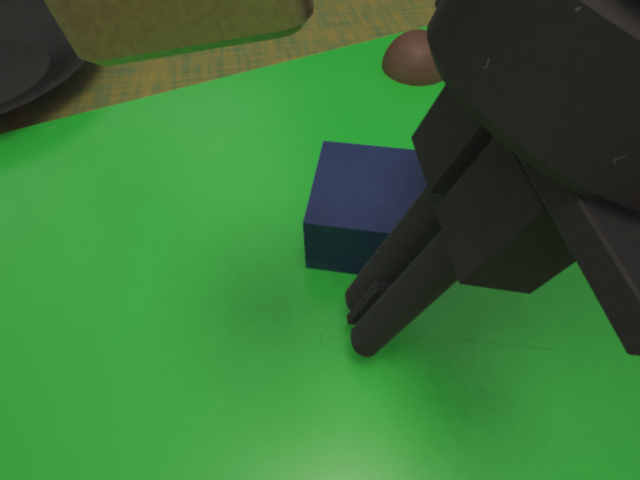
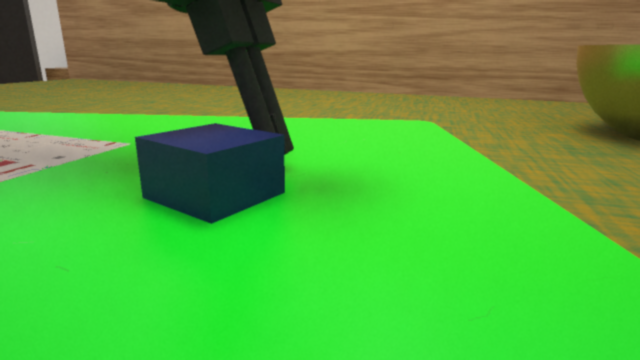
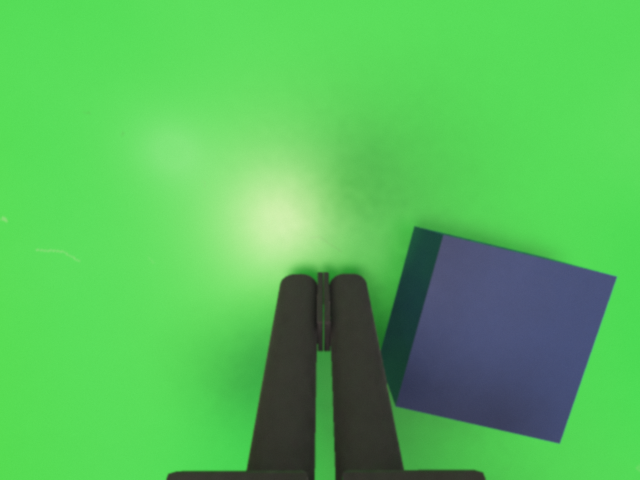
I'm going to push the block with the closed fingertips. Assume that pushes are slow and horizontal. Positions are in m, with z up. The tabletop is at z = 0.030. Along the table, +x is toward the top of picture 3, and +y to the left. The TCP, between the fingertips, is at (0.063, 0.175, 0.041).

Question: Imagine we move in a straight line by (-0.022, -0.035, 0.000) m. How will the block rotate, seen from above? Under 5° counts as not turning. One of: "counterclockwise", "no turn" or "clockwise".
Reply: counterclockwise
